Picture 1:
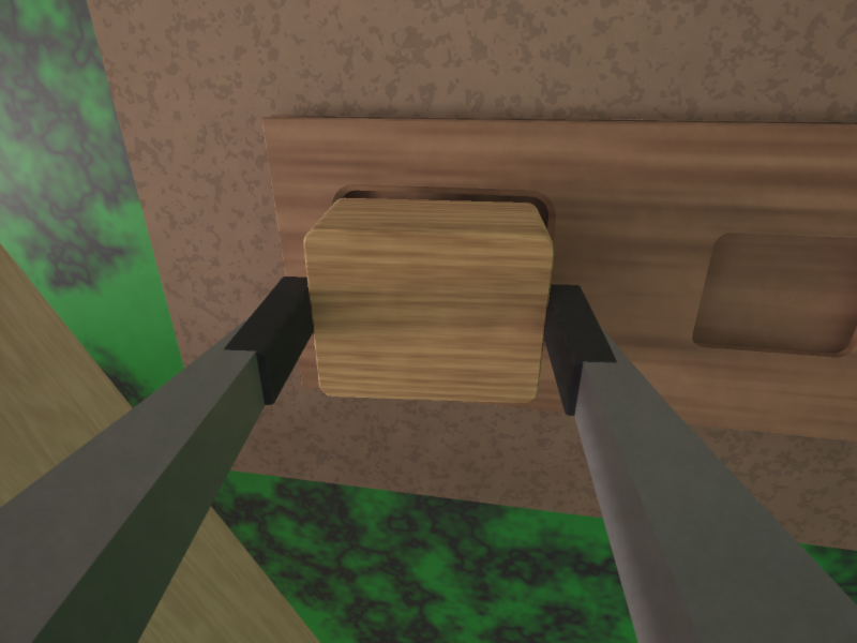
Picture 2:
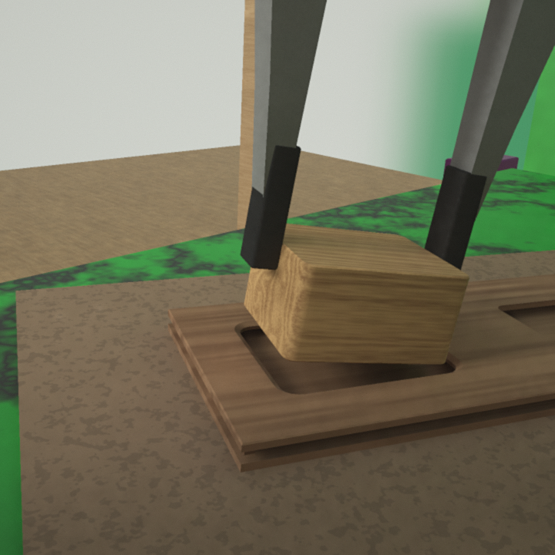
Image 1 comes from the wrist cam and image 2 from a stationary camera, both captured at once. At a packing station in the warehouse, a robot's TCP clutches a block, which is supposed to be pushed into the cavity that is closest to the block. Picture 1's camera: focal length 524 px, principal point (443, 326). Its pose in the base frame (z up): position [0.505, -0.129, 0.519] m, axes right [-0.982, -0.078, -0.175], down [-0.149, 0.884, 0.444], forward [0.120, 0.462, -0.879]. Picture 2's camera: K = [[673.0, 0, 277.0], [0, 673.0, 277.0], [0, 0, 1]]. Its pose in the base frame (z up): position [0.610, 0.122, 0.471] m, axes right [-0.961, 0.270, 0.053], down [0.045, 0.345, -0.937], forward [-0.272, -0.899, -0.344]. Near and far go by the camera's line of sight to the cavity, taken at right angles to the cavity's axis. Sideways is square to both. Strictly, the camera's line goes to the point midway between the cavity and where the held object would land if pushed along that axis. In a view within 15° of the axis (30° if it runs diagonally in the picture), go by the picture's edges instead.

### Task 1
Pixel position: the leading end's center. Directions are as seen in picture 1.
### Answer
(434, 277)
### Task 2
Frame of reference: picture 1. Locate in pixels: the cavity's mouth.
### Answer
(440, 276)
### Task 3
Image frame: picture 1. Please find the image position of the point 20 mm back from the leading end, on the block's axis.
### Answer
(430, 306)
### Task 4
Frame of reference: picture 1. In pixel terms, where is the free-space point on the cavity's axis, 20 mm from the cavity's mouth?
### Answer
(427, 303)
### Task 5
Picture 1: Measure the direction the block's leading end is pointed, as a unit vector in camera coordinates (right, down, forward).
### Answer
[0.04, -0.46, 0.89]
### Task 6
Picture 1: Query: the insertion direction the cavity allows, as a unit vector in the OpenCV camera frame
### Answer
[0.17, -0.44, 0.88]
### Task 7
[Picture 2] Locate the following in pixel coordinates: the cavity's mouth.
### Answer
(344, 345)
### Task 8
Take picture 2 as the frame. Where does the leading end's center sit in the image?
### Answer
(340, 332)
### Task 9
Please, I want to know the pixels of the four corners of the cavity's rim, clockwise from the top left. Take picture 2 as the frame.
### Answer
(236, 324), (387, 309), (463, 367), (286, 393)
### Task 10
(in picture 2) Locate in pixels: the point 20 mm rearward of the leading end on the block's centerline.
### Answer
(353, 277)
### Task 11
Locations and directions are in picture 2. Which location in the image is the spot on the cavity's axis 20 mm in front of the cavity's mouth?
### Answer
(349, 290)
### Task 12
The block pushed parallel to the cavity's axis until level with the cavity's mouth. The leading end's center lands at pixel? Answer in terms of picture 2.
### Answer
(339, 343)
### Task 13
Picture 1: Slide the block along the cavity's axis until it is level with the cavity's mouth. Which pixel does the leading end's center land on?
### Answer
(437, 272)
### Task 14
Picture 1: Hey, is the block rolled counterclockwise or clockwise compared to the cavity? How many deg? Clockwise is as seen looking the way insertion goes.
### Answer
1 degree clockwise
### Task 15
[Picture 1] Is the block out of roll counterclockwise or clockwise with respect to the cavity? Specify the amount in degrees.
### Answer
1 degree clockwise
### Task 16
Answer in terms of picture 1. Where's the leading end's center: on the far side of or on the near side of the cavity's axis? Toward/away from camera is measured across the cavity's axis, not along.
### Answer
near side
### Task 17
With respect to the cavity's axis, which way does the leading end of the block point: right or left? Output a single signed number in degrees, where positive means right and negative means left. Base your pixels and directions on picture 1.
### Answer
-7
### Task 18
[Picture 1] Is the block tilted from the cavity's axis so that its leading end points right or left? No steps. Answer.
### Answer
left
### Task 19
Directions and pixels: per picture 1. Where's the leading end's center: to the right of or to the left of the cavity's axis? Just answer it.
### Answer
left
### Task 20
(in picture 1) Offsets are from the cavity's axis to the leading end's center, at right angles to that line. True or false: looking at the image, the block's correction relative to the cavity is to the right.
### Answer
True
